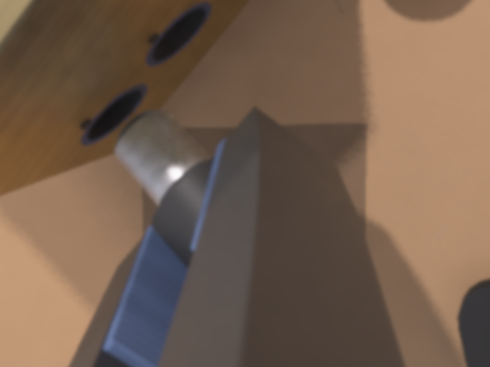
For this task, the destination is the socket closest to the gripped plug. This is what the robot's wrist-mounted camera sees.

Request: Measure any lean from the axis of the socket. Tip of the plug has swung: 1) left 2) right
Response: 2

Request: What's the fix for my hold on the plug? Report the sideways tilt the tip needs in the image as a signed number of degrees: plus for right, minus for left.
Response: -2.1°

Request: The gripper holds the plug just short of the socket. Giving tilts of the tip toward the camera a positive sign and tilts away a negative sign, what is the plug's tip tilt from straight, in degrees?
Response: -8.1°

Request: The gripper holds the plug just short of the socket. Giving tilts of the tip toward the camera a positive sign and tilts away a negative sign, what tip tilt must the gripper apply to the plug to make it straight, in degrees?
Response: +8.1°

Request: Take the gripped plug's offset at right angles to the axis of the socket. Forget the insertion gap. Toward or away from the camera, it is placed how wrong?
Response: Too much toward the camera

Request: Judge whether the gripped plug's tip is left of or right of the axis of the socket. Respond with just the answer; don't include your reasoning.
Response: Right

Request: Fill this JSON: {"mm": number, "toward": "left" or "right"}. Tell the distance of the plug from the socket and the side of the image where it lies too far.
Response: {"mm": 1, "toward": "right"}
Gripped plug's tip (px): (136, 127)
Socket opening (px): (115, 114)
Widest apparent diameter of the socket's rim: 72 px
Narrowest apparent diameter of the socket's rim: 20 px
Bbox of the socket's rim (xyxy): [87, 89, 141, 140]
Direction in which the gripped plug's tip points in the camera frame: [-0.69, -0.64, 0.34]

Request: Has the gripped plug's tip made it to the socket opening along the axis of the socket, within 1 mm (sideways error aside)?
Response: No
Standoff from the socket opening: 4 mm
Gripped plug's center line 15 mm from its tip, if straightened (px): (202, 195)
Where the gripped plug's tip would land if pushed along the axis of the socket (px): (117, 107)
